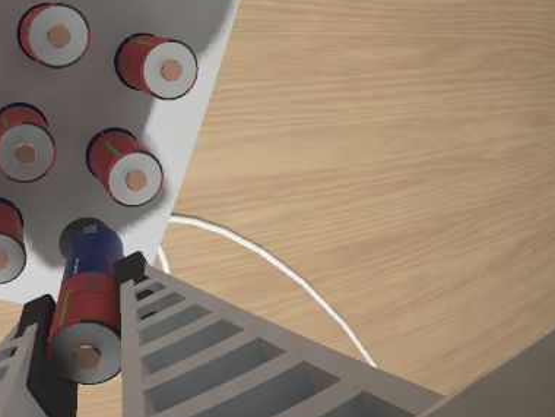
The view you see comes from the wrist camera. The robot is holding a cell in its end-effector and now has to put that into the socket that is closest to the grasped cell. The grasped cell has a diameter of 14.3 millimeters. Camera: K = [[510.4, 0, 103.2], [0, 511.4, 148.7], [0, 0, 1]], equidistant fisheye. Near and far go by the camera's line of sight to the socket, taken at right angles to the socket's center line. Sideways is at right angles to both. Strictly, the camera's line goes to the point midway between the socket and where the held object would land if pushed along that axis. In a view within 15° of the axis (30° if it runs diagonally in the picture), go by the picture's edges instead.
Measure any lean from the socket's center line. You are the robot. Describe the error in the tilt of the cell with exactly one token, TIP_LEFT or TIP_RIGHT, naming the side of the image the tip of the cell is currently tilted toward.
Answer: TIP_RIGHT
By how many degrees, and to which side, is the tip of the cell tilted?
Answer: 11.1° to the right
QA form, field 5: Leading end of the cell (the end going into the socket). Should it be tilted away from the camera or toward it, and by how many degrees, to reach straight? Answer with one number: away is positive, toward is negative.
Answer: -9.2°
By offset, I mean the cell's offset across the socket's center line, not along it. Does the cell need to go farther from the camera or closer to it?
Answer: Farther from the camera, by 2.9 mm.
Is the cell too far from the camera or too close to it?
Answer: Too close to the camera, by 2.9 mm.
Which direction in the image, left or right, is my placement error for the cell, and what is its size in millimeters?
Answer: Right, 1.7 mm
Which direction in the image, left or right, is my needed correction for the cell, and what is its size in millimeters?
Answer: Left, 1.7 mm
